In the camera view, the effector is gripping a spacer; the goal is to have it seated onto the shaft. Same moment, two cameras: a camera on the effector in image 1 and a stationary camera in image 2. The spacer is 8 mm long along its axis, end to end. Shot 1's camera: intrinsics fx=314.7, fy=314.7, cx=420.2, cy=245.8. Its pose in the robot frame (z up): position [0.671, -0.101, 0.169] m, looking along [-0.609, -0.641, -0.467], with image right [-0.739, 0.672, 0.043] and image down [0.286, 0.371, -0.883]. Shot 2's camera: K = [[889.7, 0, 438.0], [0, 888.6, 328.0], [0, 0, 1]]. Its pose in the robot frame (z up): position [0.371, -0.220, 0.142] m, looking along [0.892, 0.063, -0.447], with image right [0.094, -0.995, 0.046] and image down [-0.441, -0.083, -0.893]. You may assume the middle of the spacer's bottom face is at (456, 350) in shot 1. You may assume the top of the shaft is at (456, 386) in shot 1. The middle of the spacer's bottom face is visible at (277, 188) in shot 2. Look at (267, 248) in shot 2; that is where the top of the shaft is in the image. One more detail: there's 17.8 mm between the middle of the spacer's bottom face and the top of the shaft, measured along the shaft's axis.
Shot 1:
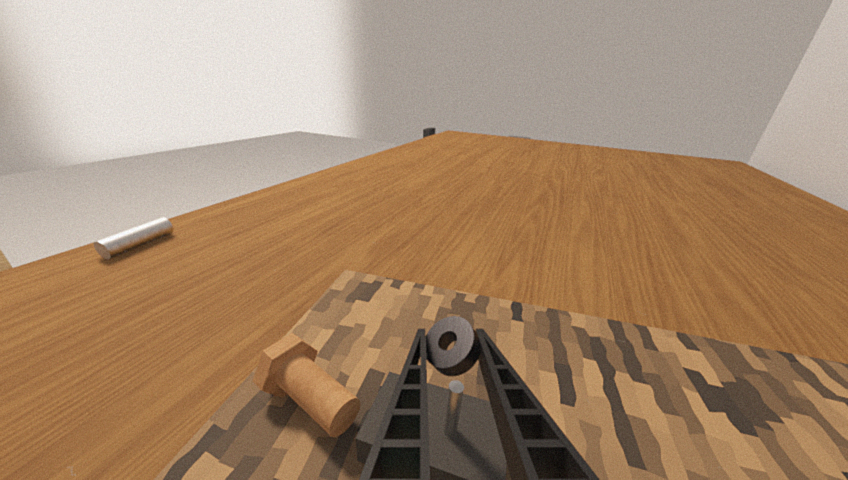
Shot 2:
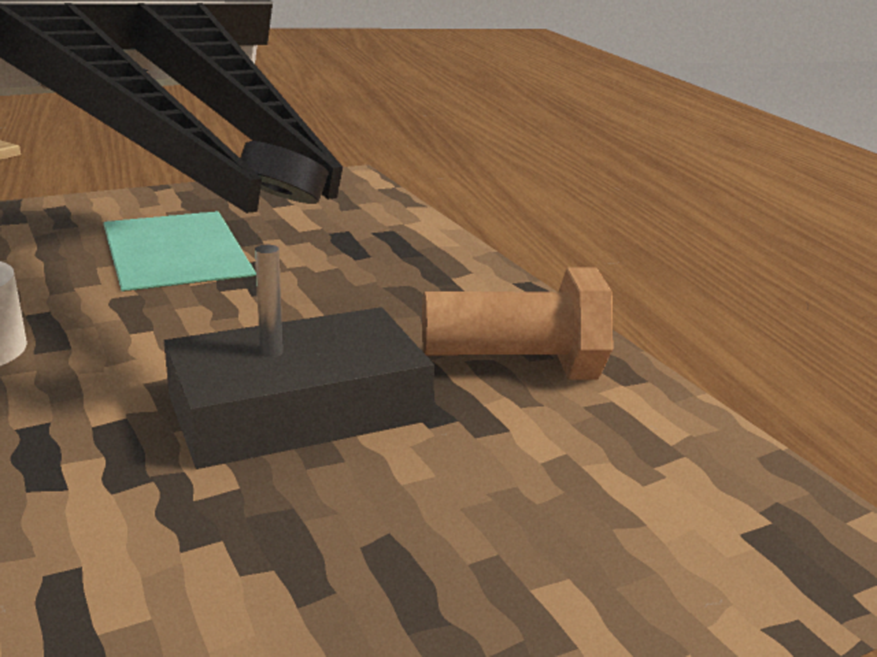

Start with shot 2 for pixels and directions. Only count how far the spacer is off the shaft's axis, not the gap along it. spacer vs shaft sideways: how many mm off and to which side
3.3 mm, right
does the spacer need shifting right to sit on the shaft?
no
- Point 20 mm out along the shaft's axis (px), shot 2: (263, 177)
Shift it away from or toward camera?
Away
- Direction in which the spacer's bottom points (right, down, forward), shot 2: [-0.30, 0.95, -0.08]
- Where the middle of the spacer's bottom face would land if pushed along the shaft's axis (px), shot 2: (279, 252)
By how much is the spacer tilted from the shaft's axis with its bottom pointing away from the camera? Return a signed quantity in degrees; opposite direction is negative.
-28
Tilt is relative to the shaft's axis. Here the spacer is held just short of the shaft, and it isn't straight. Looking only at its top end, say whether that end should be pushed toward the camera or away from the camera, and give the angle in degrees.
Toward the camera, 28°
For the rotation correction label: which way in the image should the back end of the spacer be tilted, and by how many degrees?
Left, 20°
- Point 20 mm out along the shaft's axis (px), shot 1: (461, 353)
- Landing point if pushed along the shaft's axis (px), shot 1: (452, 379)
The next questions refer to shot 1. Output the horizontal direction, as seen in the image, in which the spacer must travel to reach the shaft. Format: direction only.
right
